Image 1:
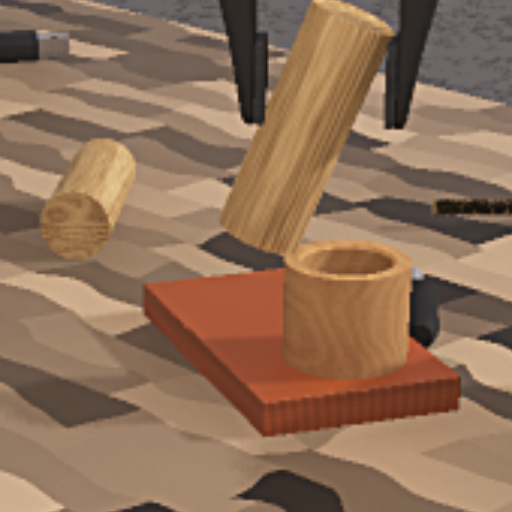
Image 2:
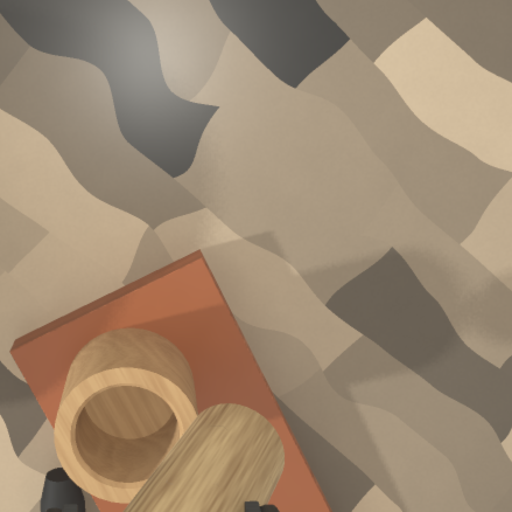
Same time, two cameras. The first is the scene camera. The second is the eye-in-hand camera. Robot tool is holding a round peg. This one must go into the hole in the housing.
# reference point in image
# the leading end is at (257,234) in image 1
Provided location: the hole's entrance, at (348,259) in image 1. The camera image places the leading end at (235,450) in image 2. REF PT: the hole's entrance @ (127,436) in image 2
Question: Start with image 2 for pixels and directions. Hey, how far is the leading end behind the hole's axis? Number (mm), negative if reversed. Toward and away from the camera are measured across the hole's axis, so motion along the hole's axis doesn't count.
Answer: +2
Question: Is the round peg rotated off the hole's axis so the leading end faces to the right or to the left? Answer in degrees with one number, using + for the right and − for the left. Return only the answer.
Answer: +21.7
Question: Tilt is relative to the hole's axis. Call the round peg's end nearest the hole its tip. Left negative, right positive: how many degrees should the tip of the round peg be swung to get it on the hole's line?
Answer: -21.7°
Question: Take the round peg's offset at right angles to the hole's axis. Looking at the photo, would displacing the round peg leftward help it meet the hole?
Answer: Yes
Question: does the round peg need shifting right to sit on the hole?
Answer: no
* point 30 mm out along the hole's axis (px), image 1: (352,131)
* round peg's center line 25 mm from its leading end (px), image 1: (300,136)
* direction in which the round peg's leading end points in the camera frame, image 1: [-0.37, 0.83, 0.41]
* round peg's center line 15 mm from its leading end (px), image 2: (211,489)
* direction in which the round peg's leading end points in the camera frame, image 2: [0.38, -0.21, 0.90]
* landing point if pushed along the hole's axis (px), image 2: (232,438)
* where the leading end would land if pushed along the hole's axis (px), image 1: (257,254)
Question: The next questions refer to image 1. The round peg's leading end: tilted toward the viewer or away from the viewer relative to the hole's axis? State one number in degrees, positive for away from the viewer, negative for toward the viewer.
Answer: +0.8
